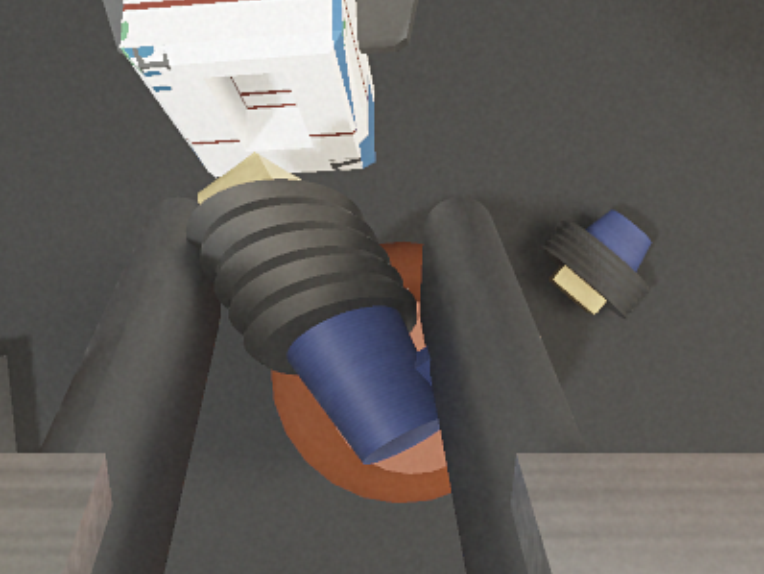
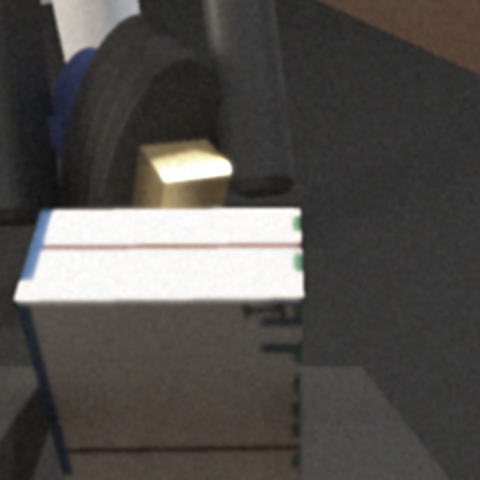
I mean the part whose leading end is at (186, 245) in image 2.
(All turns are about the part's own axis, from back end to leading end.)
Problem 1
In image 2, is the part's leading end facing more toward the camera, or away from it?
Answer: Toward
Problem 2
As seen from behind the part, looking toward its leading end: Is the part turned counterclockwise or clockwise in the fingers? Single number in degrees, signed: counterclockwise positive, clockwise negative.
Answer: +23
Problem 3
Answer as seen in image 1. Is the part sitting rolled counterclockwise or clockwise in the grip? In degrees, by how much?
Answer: Counterclockwise, 23°
